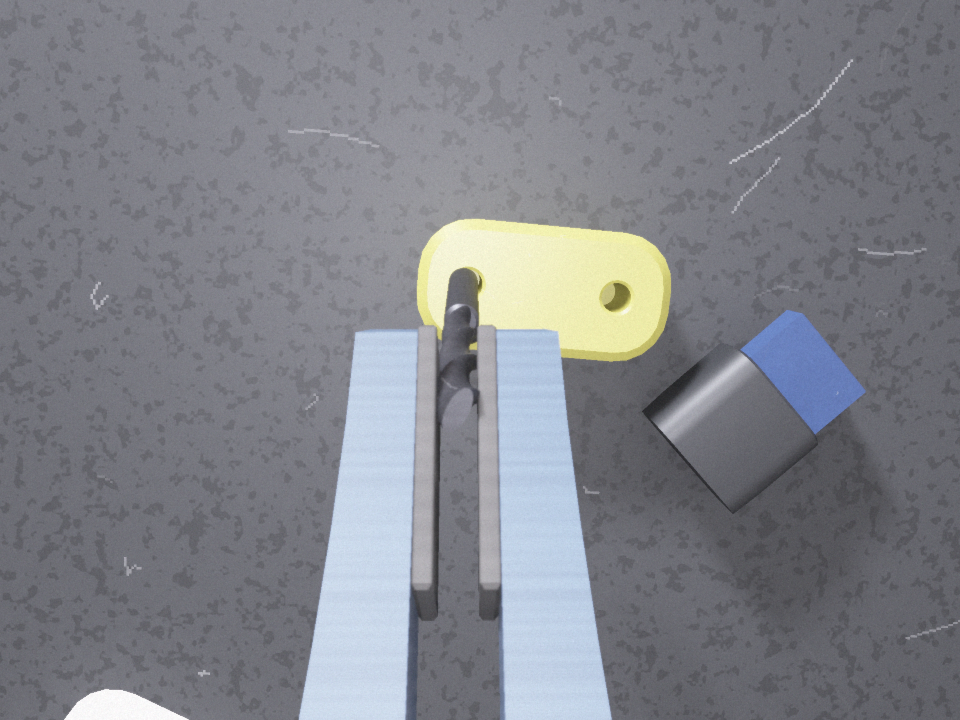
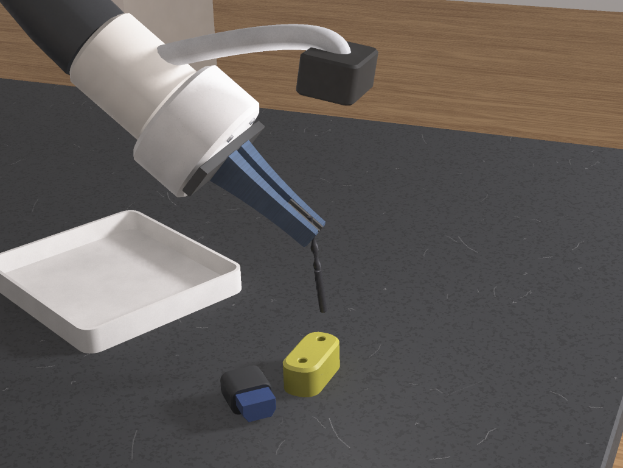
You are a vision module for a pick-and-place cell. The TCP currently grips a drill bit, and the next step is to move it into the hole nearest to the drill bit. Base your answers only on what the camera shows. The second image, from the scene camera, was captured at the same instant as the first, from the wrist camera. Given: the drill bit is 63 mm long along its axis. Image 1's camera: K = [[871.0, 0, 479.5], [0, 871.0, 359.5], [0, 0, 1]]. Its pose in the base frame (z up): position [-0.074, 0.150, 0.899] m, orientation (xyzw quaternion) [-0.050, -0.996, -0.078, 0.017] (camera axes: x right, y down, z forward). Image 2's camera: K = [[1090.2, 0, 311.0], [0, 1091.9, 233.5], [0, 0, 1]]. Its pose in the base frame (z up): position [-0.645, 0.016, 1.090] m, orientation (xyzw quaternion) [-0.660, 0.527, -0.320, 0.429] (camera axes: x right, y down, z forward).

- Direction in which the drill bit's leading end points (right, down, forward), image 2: [0.13, 0.92, 0.36]
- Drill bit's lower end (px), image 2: (323, 311)
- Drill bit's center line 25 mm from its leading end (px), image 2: (318, 274)

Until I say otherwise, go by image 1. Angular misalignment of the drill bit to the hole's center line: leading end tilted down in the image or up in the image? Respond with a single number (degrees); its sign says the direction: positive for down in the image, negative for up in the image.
-7

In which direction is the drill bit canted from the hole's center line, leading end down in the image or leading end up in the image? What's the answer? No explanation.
Up
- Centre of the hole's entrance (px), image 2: (320, 338)
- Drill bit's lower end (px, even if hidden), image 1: (463, 281)
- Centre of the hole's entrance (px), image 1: (467, 284)
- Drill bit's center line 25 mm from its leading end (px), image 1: (461, 316)

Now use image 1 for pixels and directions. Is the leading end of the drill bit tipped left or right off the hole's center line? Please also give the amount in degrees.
2 degrees right

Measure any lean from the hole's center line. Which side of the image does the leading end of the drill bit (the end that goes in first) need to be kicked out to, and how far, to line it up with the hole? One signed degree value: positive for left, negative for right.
2°
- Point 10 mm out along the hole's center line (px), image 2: (320, 324)
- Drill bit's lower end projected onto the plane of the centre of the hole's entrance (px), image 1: (460, 275)

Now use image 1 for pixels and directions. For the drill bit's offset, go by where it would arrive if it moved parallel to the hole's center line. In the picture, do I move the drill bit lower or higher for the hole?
Move it lower in the picture.

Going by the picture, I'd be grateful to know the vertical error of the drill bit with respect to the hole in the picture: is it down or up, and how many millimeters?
Up, 1.7 mm
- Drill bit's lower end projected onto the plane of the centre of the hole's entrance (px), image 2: (324, 337)

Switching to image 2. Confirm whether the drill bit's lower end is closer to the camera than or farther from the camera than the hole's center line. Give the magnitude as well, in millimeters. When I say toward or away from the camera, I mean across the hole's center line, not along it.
0.6 mm farther
